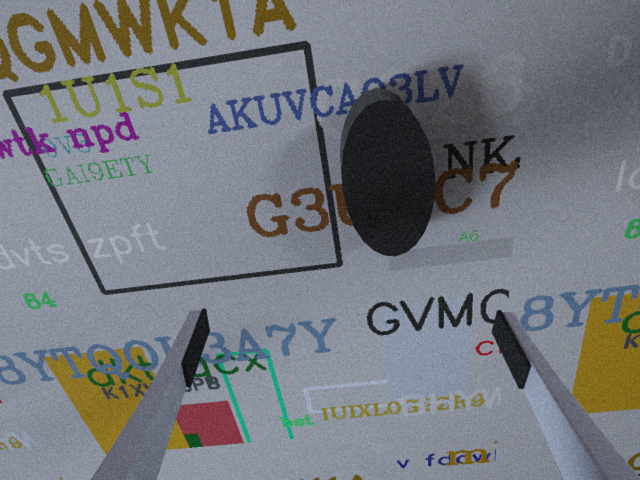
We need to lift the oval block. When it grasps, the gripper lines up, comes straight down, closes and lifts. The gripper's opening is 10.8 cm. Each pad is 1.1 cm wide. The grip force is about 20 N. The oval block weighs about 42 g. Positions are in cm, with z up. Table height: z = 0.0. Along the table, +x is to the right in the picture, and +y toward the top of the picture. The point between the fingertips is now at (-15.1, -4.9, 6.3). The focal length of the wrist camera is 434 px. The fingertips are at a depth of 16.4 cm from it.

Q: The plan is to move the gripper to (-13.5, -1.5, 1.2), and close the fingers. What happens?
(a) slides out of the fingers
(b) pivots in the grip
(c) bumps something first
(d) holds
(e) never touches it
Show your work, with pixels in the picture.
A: Open fingertips: (260, 184) and (504, 184)
Their height above the table: 1.2 cm
Way in: clear.
The fingers overlap it by 1.1 cm from their tips.
Width at the pads: 3.8 cm
Once gripped, the pads press on it head-on.
Weight: about 42 g
Center of mass: (385, 175), 0.4 cm horizontally from the middle of where it's gripped
The pads can hold that.
Answer: d

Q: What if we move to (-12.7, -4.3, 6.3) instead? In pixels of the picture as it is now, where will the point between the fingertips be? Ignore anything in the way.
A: (414, 308)

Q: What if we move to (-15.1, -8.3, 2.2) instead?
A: (344, 318)

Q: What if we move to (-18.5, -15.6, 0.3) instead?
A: (284, 388)

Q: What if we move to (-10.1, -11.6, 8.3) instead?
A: (467, 477)
